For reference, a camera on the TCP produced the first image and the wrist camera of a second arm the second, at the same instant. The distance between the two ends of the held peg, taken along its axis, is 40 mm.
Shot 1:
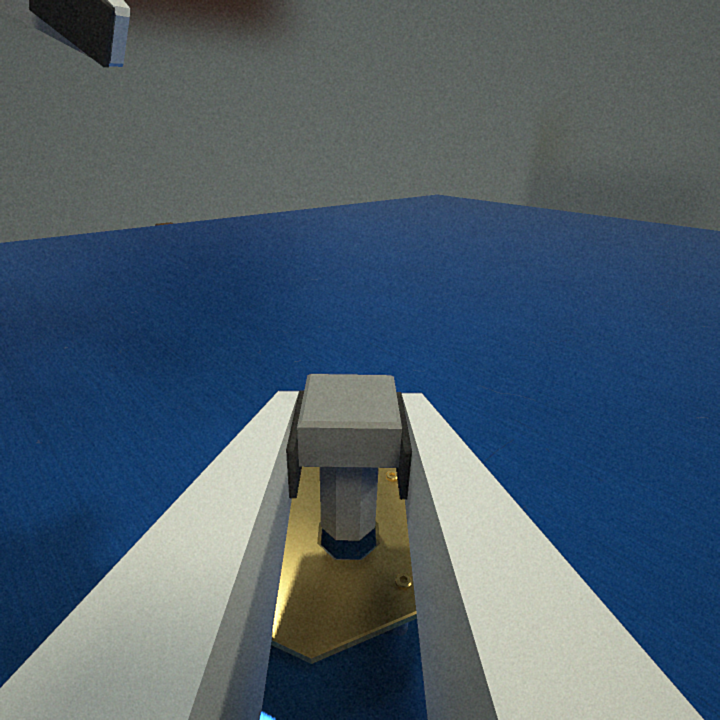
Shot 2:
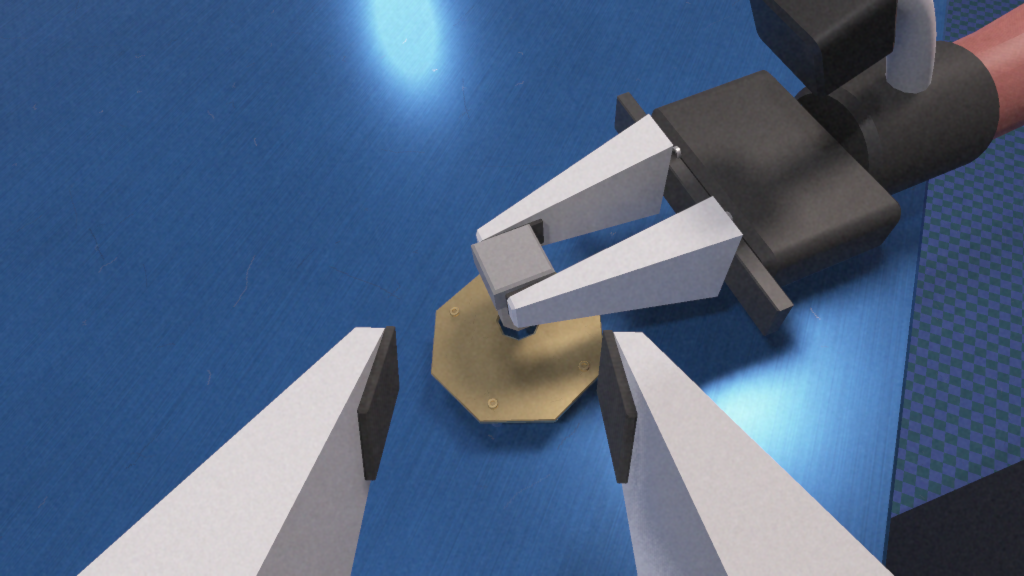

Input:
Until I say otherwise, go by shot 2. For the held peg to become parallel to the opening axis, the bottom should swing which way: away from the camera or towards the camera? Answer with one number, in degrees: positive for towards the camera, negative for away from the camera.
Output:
0
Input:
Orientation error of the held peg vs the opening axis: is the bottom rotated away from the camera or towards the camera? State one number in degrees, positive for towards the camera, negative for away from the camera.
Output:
0
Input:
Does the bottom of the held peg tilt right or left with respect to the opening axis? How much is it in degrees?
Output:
0°
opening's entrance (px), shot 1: (348, 533)
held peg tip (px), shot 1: (348, 518)
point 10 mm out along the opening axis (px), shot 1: (349, 507)
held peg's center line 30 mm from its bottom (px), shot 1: (349, 429)
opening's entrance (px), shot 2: (518, 319)
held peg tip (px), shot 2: (518, 313)
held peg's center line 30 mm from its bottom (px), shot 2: (513, 272)
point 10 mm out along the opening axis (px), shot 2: (517, 307)
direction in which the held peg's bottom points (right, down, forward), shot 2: [0.06, 0.53, 0.85]
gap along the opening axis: 6 mm
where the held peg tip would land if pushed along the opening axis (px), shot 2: (518, 320)
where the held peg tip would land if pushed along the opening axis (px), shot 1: (347, 533)
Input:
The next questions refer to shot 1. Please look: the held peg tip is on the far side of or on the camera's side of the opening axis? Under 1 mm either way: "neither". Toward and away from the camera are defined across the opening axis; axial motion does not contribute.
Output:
neither
